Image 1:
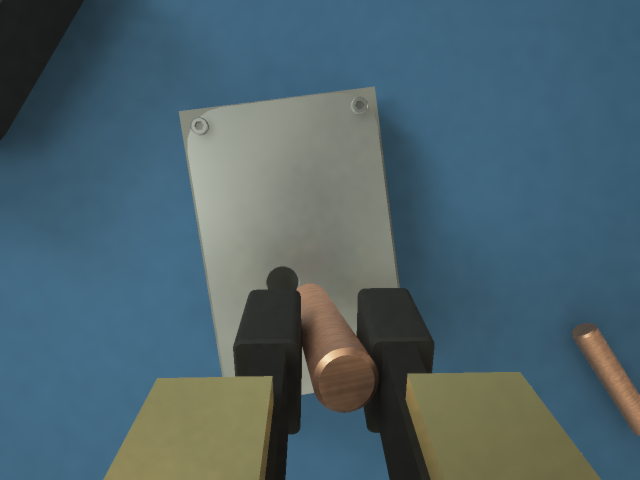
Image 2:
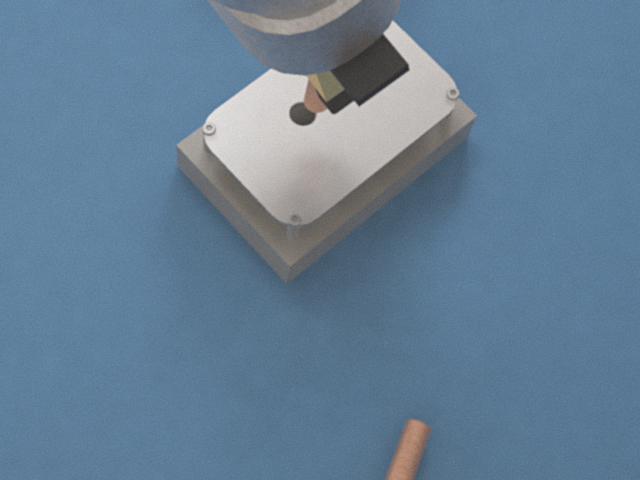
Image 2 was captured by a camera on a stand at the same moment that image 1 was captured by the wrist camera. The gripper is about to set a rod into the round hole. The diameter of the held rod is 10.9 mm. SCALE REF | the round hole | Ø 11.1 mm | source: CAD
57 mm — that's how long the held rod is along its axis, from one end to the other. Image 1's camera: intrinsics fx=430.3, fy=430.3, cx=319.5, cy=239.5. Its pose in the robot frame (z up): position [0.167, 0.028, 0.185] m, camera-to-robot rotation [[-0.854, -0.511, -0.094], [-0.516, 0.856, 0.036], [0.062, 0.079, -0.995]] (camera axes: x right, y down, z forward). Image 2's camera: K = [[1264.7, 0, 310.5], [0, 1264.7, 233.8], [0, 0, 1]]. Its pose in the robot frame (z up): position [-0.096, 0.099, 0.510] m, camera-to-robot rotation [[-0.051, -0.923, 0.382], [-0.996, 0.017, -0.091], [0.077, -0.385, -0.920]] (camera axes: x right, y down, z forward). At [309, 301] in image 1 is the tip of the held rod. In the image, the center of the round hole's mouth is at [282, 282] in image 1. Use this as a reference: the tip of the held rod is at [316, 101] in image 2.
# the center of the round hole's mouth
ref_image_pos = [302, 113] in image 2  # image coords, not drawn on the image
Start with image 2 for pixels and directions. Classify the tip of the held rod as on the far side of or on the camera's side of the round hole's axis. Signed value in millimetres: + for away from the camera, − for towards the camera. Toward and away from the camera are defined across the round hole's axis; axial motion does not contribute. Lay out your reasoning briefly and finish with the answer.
Tip at [316, 101], round hole at [302, 113]
Gap along the axis ≈ 25.1 mm
Pushed straight in, it lands at [311, 130]
Its miss has a component of 14.8 px towards the camera
Scale that way ≈ 2.1 px/mm
Offset = 14.8 / 2.1 = 7.0 mm
Answer: -7.0
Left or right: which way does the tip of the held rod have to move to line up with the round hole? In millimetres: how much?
4.9 mm left
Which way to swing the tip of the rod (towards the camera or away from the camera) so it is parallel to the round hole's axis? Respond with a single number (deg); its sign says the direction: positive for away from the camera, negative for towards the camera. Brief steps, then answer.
If it were straight, the rod would be seen about 29° from end-on
It's seen about 26° from end-on
Its tail end leans 29 - 26 = 3° towards the camera, so its tip points away from the camera
Answer: -3
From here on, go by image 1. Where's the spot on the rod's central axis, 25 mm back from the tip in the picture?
[321, 325]
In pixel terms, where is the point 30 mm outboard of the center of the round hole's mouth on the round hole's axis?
[279, 301]
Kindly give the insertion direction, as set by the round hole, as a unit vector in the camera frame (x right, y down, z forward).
[-0.06, -0.08, 0.99]
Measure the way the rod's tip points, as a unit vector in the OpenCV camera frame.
[-0.13, -0.09, 0.99]
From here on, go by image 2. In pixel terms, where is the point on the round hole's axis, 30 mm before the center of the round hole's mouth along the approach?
[308, 78]
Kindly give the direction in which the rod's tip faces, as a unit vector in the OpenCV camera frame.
[-0.11, 0.33, 0.94]
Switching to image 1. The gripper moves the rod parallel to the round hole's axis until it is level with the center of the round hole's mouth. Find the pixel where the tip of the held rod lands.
[307, 285]
